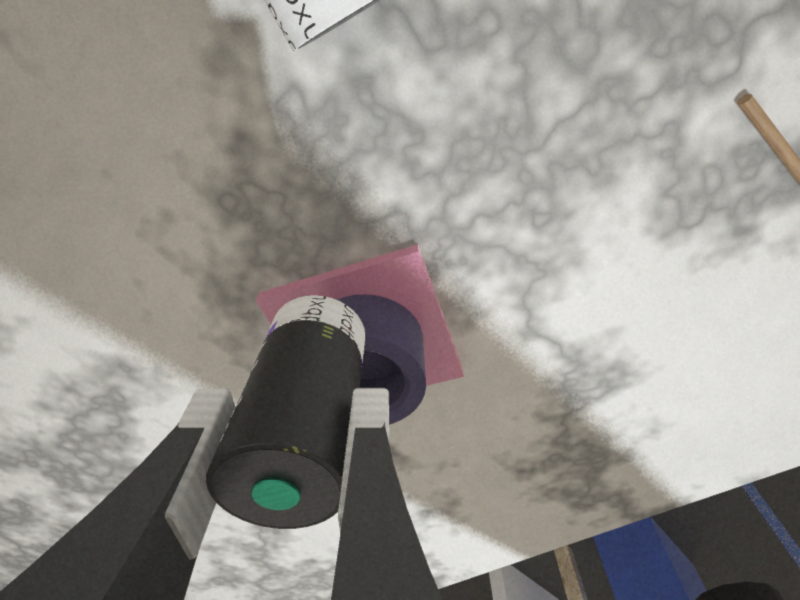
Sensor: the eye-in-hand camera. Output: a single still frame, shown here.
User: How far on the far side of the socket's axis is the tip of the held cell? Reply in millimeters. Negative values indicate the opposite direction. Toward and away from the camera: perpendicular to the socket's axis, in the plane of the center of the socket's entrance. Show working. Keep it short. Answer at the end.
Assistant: Tip at (319, 333), socket at (361, 386)
Gap along the axis ≈ 2.4 mm
Pushed straight in, it lands at (320, 329)
Its miss has a component of 50.0 px nearer to the camera
Scale that way ≈ 1.93 px/mm
Offset = 50.0 / 1.93 = 25.9 mm
=> -25.9
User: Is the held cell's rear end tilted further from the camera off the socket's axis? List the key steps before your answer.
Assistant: If it were straight, the held cell would be seen about 41° from end-on
It's seen about 39° from end-on
Its rear end leans 41 - 39 = 2° nearer to the camera, so its tip points further from the camera
=> No
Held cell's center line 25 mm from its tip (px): (305, 383)
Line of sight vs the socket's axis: 47°
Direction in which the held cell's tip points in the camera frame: [0.00, -0.52, 0.85]
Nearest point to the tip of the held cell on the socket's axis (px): (361, 390)
